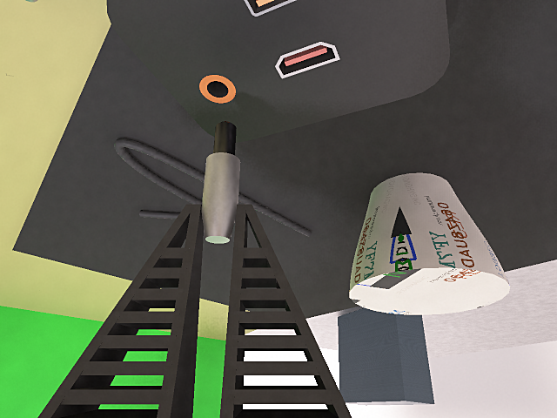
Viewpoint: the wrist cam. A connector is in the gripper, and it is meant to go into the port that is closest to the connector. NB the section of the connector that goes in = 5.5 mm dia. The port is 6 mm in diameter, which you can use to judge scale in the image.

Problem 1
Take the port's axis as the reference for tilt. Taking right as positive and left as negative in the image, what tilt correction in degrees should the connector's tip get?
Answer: 5°
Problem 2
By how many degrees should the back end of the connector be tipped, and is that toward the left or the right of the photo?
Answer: 5°, toward the left.
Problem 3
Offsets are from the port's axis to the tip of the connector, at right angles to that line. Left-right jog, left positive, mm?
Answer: 4.1 mm
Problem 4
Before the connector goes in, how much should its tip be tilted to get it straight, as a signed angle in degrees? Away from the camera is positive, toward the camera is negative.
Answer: +6°
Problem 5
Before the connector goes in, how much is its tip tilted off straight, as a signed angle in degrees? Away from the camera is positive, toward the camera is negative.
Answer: -6°
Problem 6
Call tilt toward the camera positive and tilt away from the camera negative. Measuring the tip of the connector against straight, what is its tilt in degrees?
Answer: +6°
